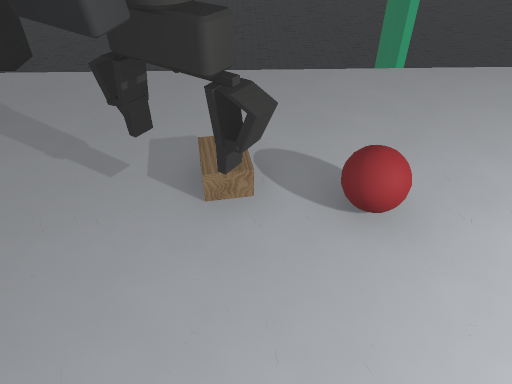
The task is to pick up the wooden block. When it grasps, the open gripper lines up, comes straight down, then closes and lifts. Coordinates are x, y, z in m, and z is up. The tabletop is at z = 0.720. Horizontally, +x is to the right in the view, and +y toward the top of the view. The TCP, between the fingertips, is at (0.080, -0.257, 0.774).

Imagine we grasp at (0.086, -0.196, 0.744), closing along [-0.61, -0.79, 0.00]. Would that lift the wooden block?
No
